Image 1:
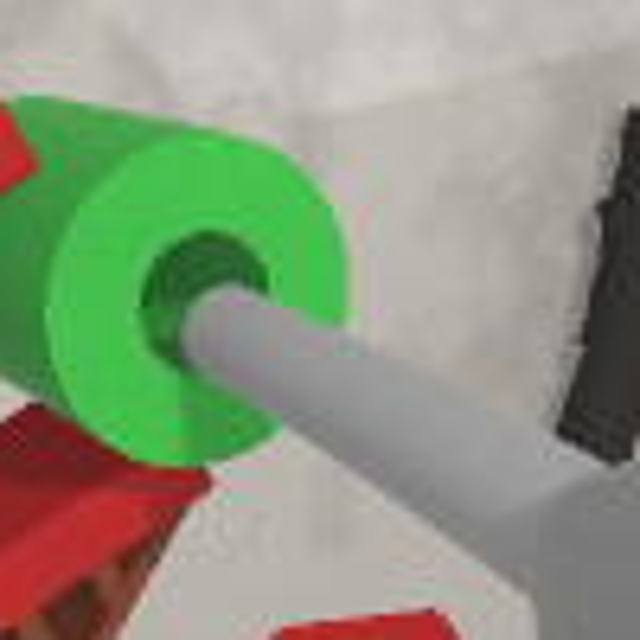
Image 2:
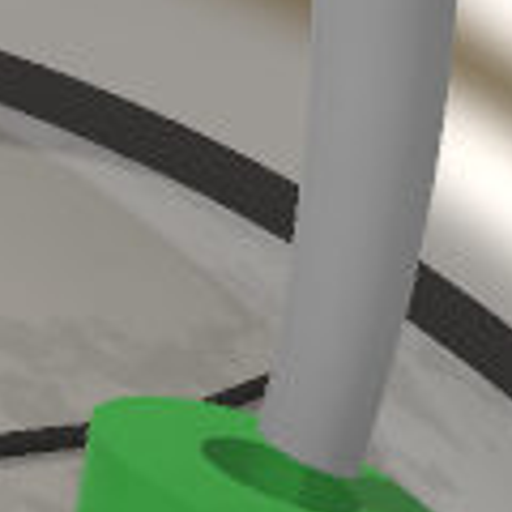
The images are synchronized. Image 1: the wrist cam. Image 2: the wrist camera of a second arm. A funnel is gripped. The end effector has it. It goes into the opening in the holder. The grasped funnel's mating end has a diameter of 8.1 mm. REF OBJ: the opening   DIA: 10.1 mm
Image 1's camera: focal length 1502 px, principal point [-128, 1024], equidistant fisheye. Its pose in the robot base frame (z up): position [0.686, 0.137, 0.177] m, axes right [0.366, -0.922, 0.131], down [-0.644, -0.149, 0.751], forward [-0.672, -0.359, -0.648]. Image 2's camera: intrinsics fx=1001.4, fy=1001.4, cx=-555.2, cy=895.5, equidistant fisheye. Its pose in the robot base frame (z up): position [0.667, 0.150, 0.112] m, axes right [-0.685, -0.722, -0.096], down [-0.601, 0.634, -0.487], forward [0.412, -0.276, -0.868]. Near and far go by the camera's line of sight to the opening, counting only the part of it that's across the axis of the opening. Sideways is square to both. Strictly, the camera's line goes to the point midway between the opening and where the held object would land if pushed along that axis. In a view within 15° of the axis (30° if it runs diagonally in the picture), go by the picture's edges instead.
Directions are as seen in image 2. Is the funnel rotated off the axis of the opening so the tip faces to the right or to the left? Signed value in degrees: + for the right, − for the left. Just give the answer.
-2
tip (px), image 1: [225, 331]
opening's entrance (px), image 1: [206, 303]
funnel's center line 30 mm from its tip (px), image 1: [528, 506]
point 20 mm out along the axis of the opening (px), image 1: [389, 386]
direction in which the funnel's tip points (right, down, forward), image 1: [-0.34, -0.63, 0.70]
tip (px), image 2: [309, 451]
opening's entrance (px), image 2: [281, 474]
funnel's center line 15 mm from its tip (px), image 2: [364, 197]
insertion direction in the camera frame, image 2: [0.15, 0.69, 0.71]
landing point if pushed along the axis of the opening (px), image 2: [302, 477]
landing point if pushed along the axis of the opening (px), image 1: [212, 325]
